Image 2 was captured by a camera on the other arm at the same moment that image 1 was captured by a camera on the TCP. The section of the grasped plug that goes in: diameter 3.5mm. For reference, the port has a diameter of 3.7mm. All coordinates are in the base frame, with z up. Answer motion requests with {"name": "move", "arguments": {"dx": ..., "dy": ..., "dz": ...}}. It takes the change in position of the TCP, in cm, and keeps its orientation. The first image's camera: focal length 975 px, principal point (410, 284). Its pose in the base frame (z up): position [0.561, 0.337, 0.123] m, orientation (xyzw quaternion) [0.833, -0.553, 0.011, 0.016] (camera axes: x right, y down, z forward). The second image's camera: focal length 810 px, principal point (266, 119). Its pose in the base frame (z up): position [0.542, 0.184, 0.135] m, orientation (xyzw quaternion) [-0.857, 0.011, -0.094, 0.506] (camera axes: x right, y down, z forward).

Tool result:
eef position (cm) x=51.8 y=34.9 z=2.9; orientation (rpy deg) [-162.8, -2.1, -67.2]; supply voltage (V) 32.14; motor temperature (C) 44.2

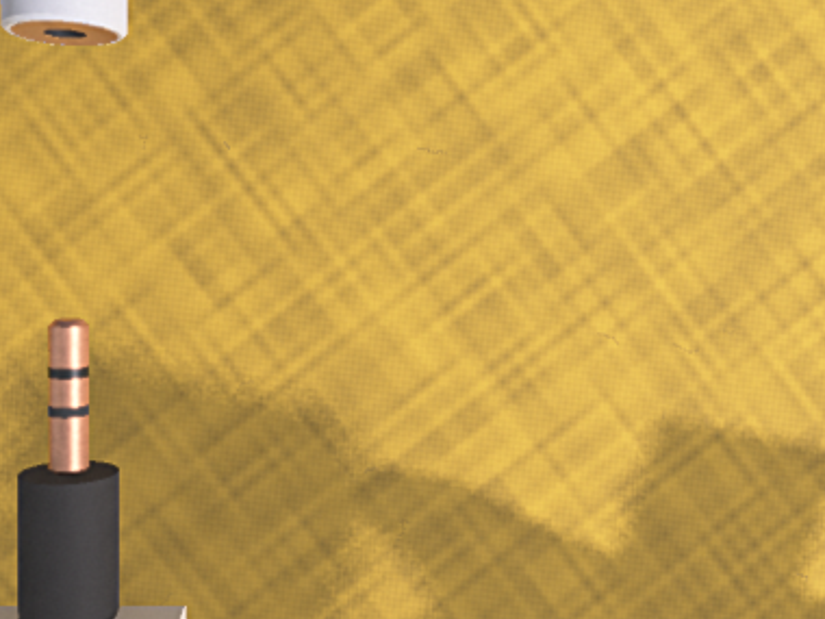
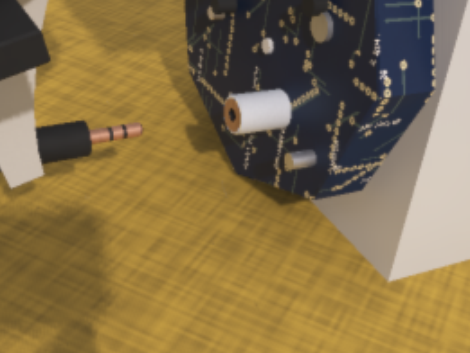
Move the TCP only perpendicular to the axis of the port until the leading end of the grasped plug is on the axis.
{"name": "move", "arguments": {"dx": 0.0, "dy": 0.0, "dz": 0.0}}

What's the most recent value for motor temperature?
44.2 C
